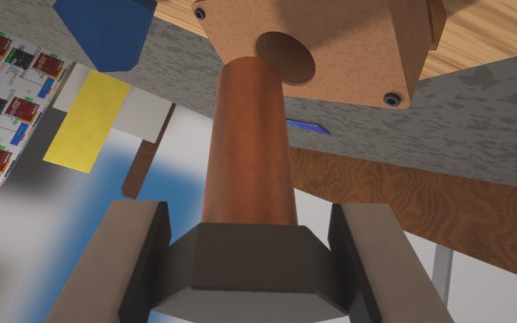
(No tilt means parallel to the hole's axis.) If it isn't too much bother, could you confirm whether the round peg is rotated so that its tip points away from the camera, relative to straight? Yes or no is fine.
Yes
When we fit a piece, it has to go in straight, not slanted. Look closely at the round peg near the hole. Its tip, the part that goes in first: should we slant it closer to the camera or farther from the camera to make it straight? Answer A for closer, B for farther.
A
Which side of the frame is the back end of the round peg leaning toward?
Right
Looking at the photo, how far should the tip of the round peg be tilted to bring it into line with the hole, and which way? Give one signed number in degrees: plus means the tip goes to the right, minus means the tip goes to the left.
25.9°
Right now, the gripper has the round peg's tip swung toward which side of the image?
Left
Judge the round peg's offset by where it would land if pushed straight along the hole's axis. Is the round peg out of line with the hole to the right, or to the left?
left
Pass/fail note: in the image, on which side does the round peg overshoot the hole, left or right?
Left
